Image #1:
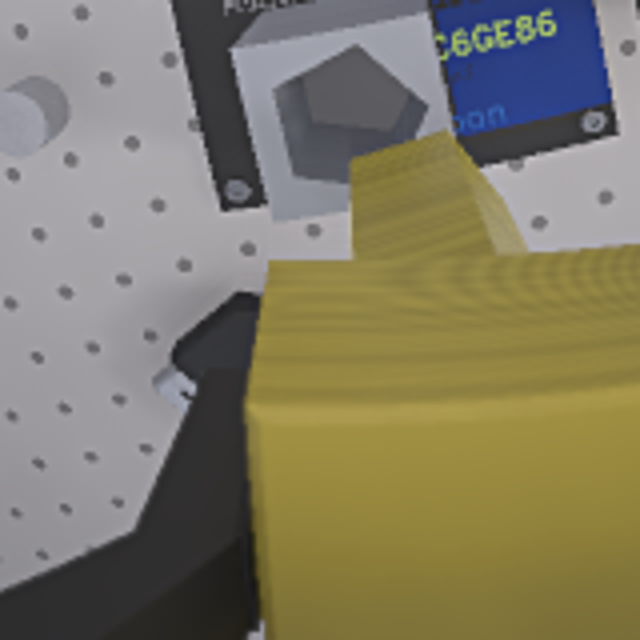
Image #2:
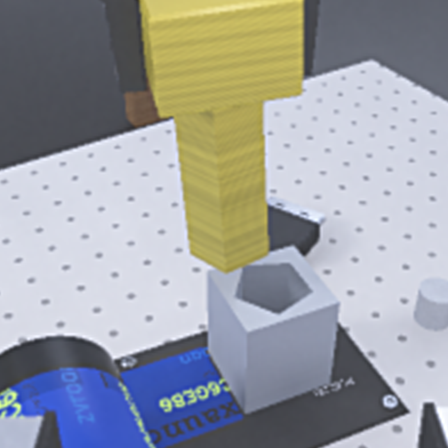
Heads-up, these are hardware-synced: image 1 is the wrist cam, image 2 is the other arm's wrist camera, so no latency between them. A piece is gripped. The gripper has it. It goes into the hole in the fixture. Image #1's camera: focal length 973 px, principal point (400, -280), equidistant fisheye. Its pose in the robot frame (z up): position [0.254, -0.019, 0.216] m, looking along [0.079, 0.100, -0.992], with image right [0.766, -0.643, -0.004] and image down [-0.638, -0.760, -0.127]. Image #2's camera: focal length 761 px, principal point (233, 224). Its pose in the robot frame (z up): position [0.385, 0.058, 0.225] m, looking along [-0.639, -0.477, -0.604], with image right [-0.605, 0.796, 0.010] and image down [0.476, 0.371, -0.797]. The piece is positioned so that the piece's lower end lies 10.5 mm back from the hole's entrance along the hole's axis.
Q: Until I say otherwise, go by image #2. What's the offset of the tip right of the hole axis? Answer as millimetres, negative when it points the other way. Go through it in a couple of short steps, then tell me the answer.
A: Tip at (230, 246), hole at (272, 286)
Gap along the axis ≈ 10.5 mm
Pushed straight in, it lands at (229, 269)
Its miss has a component of 42.6 px left
Scale that way ≈ 2.78 px/mm
Offset = 42.6 / 2.78 = 15.3 mm
So: -15.3
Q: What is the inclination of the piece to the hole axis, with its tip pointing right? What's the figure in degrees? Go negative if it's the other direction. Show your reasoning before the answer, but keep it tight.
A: Tip at (230, 246)
50 mm back along its center line: (221, 125)
If it were straight, that would be at (231, 123)
The difference has a component of 10.1 px left
At about 3.16 px/mm, that's 10.1 / 3.16 = 3.2 mm
Its rear end leans asin(3.2 / 50) = 4° that way, so its tip points right
So: 4
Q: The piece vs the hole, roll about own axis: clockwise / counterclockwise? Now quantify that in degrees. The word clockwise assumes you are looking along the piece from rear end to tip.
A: 12 degrees clockwise
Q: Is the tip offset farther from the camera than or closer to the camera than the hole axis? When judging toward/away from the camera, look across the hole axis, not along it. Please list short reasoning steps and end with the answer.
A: Image #2: tip at (230, 246), hole at (272, 286)
Image #1: tip at (419, 205), hole at (348, 122)
Let g be the gap along the axis, d the offset away from image #2's camera, and s the offset to the right in image #2
s ≈ -15.3 mm
In image #2 it looks 13.0 mm out along the axis: 0.75 g + 0.66 d + 0.03 s = 13.0
In image #1 it looks 12.1 mm out along the axis: 0.29 g + 0.96 d - 0.07 s = 12.1
Solving: g = 10.7 mm, d = 8.3 mm
So: farther
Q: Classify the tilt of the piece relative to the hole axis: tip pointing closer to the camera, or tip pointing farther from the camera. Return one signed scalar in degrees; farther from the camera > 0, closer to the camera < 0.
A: 1
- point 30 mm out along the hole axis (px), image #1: (337, 177)
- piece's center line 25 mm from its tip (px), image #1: (433, 264)
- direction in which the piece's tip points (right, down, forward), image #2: [0.05, 0.79, 0.61]
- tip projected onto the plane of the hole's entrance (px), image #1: (418, 184)
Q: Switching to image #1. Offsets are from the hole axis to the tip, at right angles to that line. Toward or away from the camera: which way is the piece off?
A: Away from the camera
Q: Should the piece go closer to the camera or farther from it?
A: Closer
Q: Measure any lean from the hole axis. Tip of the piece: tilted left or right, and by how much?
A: Left by 4°
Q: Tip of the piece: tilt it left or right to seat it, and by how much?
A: Right by 4°
